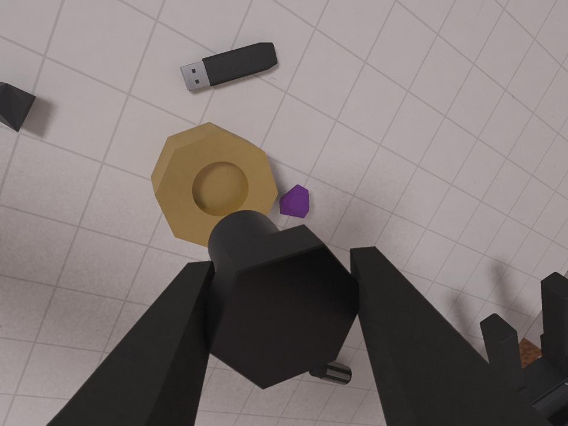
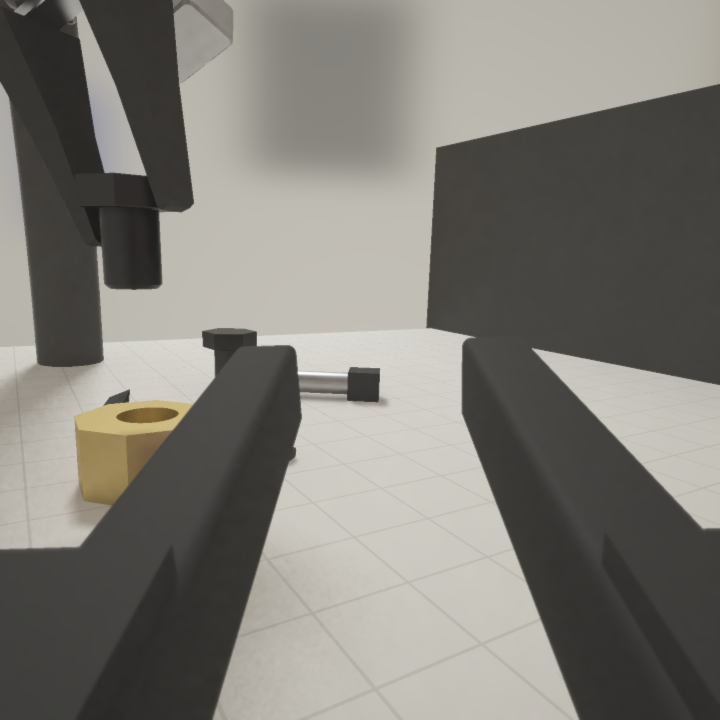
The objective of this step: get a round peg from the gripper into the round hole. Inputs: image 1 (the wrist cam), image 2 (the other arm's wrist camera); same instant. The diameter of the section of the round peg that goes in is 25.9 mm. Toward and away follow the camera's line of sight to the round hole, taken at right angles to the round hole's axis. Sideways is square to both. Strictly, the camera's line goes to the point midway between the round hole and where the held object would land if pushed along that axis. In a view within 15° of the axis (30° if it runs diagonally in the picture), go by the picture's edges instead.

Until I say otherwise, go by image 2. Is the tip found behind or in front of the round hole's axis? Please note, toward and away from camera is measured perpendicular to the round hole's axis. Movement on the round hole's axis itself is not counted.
behind
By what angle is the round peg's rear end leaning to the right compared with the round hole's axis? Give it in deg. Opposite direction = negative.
-1
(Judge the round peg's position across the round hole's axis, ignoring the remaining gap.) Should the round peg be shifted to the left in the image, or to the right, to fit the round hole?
It should be shifted to the right.
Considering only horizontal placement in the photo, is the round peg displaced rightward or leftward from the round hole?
It's displaced leftward.
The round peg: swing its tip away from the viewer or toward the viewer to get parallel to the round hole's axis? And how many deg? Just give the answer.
0°
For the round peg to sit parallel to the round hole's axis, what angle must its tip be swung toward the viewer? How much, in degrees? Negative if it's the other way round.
0
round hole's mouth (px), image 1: (221, 189)
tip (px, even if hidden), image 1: (242, 241)
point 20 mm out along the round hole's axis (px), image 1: (230, 202)
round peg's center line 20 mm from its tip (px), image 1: (258, 267)
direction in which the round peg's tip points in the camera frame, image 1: [-0.35, -0.37, 0.86]
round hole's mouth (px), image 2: (148, 414)
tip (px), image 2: (134, 288)
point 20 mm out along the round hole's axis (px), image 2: (146, 375)
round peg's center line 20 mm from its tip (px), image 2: (131, 244)
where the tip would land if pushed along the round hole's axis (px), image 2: (139, 413)
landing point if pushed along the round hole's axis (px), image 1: (210, 191)
